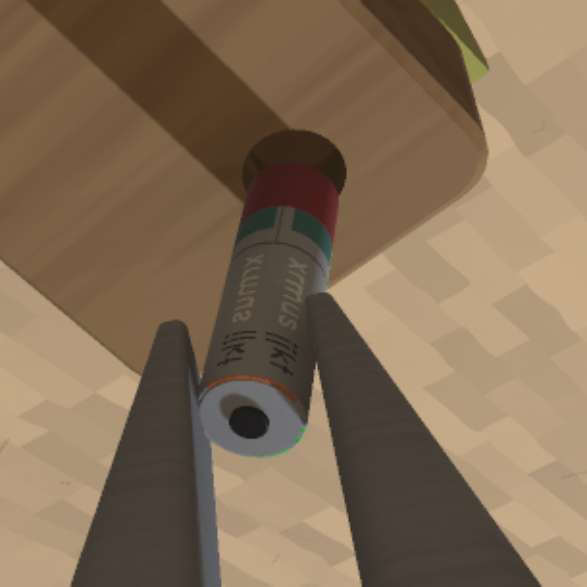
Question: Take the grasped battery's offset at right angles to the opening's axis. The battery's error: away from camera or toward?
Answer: Away from the camera.
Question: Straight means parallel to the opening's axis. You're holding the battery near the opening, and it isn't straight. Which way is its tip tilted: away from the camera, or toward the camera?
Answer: toward
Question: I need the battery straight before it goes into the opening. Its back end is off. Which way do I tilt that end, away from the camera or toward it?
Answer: Toward the camera.
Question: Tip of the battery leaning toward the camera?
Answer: Yes
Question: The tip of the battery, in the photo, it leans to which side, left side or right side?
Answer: right
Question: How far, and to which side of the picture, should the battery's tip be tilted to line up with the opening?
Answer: 7° to the left
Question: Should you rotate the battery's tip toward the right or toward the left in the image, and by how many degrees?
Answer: Toward the left, 7°
